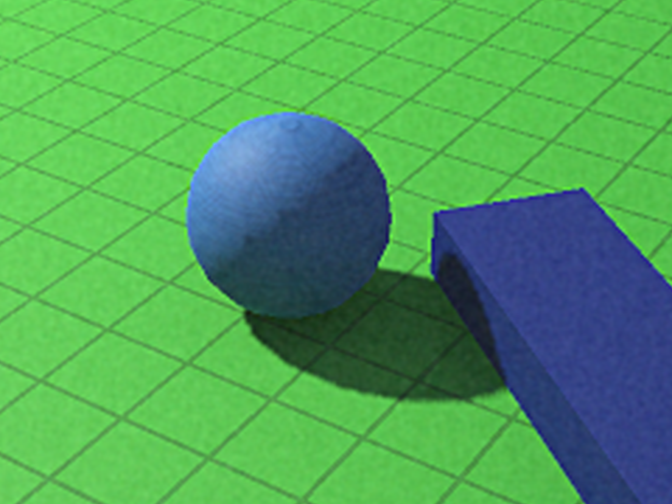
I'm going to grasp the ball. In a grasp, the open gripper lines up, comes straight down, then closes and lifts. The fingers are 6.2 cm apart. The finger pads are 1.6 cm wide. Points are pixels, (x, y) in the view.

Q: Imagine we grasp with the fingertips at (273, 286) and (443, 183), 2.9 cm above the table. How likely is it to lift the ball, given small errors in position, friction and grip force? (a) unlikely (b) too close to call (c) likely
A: b
